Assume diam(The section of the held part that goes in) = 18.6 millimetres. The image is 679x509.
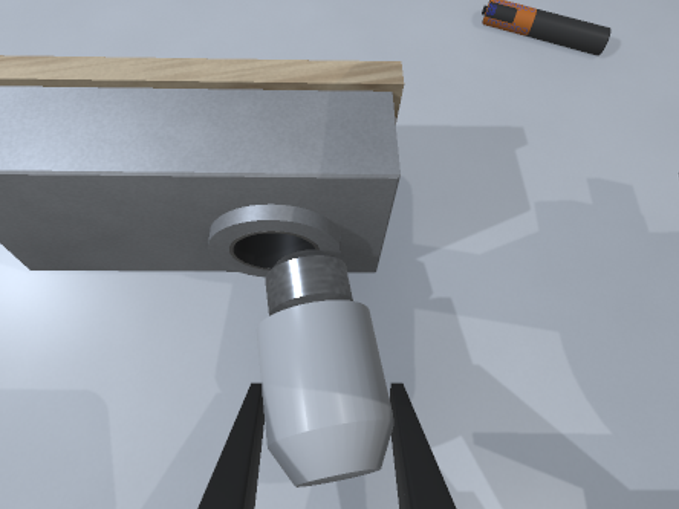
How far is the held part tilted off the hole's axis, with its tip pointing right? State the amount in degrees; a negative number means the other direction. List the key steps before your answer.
Tip at (304, 262)
30 mm back along its center line: (326, 402)
If it were straight, that would be at (300, 404)
The difference has a component of 25.8 px right
At about 5.07 px/mm, that's 25.8 / 5.07 = 5.1 mm
Its rear end leans asin(5.1 / 30) = 10° that way, so its tip points left
=> -10
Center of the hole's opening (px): (274, 252)
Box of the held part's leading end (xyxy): [276, 249, 331, 274]
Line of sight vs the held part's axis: 66 deg
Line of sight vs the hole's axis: 65 deg
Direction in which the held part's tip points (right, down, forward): [-0.17, -0.81, 0.57]
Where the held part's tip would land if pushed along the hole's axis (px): (304, 255)
